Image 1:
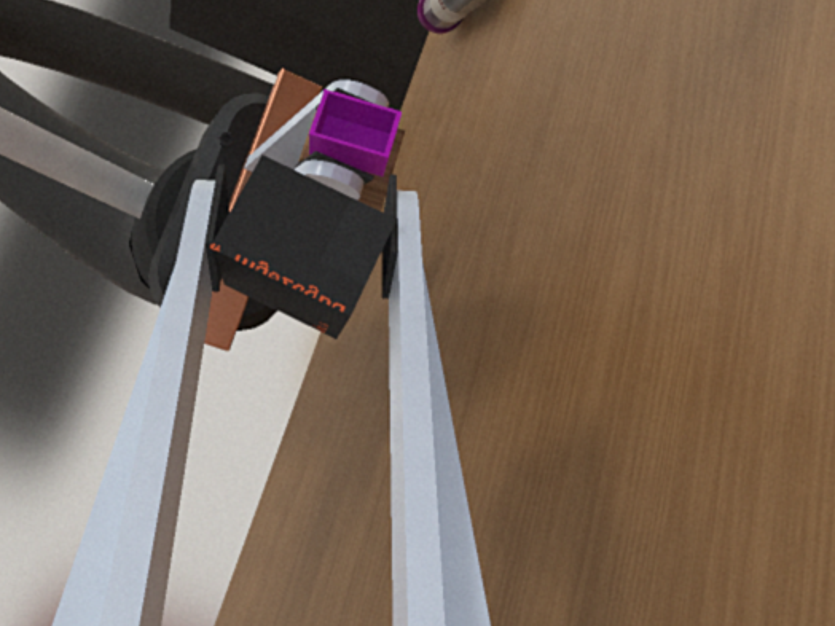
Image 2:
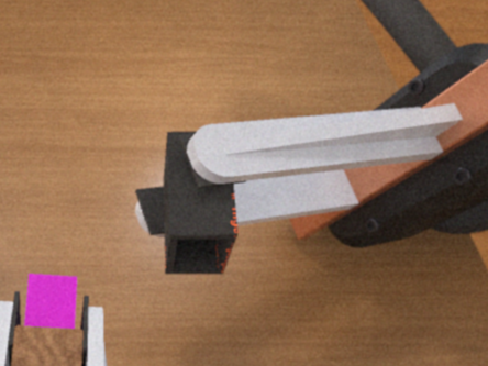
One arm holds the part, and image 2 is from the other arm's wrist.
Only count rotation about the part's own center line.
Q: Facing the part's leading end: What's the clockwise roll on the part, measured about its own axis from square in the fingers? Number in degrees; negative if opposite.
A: -23
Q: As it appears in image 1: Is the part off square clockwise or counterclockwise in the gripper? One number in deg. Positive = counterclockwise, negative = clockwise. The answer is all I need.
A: -23
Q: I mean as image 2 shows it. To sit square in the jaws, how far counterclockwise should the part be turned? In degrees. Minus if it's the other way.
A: -23
